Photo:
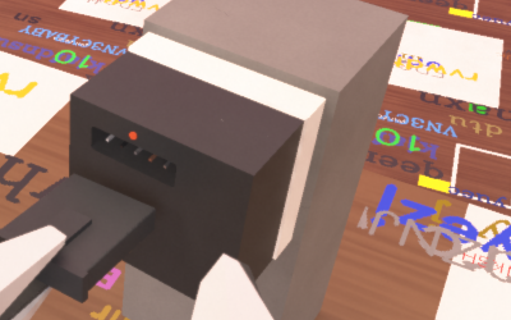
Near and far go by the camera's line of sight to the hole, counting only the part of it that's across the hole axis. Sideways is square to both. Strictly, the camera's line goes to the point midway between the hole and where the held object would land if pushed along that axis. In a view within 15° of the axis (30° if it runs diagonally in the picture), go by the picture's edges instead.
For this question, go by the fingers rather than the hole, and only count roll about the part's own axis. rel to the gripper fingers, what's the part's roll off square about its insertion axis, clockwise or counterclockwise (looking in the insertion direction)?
counterclockwise

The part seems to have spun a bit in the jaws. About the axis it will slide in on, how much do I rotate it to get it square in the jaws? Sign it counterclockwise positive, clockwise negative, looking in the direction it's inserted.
-14°

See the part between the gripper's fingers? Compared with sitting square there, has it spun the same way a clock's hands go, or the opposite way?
It has spun the opposite way to a clock's hands, by 14°.

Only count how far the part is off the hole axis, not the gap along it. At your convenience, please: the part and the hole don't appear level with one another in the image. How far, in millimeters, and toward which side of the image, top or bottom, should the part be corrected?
Toward the top, 4.9 mm

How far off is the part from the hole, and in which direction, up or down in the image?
4.9 mm down

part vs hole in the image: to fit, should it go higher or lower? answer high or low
high

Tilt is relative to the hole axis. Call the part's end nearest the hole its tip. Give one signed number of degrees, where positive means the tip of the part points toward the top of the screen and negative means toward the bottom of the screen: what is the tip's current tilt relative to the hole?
-2

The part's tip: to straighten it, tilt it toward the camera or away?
Toward, by 3°.

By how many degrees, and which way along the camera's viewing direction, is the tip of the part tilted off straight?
3° away from the camera

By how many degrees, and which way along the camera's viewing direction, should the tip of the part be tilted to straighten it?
3° toward the camera

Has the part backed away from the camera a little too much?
Yes

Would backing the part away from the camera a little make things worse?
Yes

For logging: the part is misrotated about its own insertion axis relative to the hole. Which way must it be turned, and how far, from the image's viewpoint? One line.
clockwise 4 degrees
